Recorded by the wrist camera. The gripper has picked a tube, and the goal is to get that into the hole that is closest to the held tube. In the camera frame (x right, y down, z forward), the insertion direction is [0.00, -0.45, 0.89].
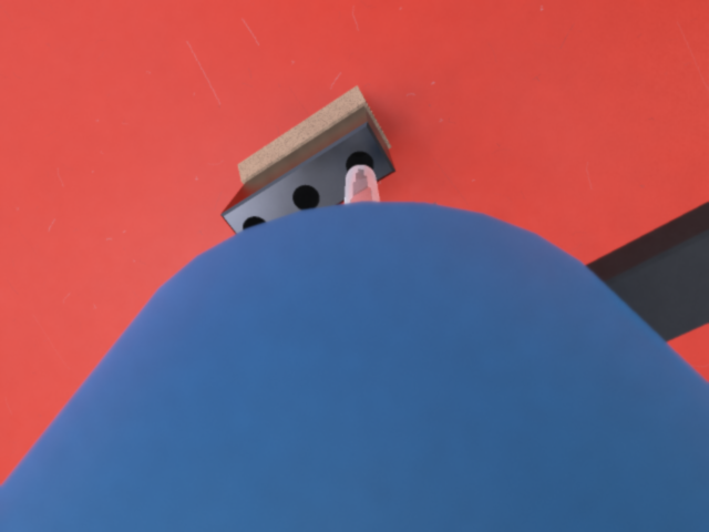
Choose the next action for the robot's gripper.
It's lined up and straight, so push it straight in.
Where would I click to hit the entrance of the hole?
[359, 165]
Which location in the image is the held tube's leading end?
[360, 179]
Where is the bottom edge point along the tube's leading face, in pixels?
[360, 192]
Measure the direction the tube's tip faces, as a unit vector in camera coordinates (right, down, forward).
[0.00, -0.45, 0.89]
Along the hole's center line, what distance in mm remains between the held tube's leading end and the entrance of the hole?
Hard to tell from nearly end-on: about 22 to 46 mm. A look from the side would settle it.
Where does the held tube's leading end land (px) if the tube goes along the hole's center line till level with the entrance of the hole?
[359, 165]
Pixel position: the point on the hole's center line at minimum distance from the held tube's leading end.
[360, 179]
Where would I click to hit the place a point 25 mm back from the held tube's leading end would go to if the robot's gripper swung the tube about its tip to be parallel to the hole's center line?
[361, 195]
